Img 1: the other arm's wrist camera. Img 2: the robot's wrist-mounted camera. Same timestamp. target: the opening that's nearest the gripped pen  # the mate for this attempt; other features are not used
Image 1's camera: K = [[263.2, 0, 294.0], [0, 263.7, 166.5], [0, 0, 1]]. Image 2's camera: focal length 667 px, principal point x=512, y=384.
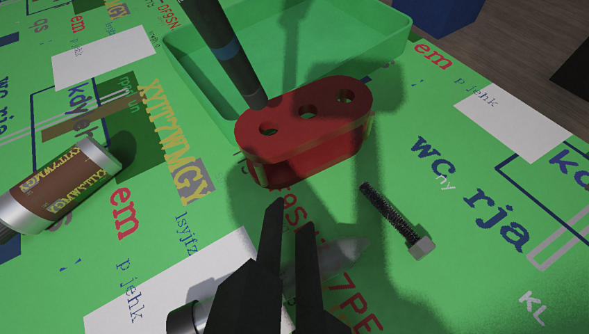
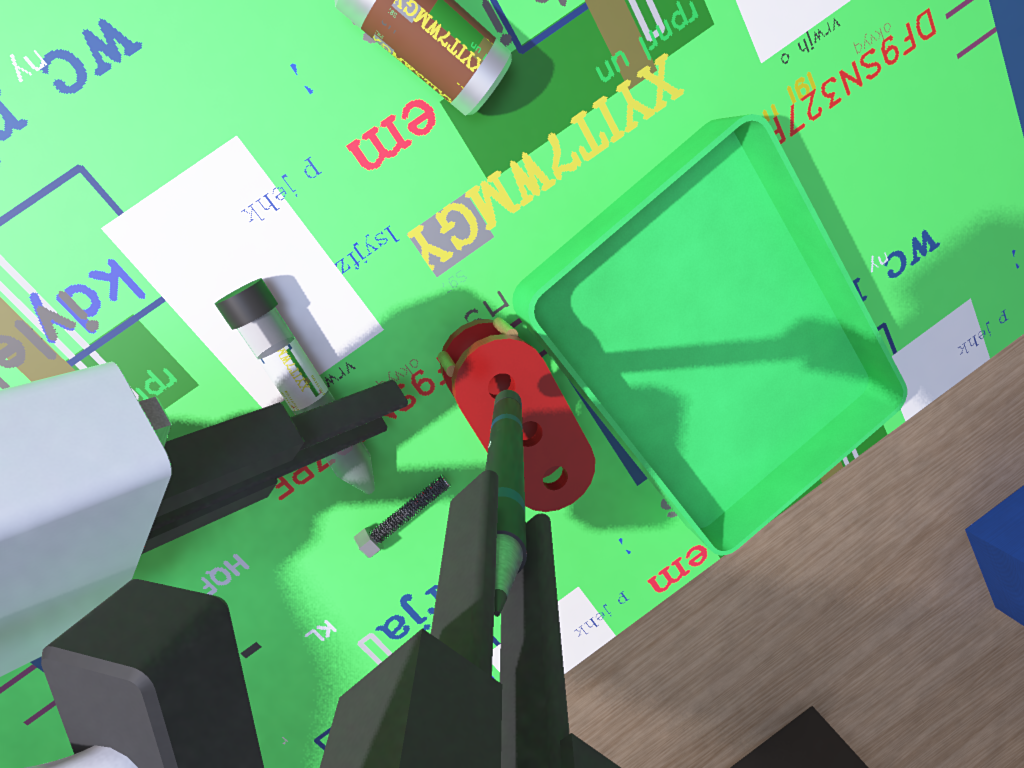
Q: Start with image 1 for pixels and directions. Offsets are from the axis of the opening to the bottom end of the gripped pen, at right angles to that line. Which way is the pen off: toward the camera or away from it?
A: Toward the camera, 2.7 mm.

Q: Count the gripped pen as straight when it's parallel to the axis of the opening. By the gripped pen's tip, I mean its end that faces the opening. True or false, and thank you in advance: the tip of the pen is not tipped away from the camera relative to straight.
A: False

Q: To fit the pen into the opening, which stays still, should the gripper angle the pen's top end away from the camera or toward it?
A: Angle the top end 13 degrees away from the camera.

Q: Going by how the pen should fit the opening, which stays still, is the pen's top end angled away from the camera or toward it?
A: The top end is angled 13 degrees toward the camera.

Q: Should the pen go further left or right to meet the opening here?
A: right

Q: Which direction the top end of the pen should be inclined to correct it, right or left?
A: It should be inclined to the right.

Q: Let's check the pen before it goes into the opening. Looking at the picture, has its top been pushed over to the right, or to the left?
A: Left
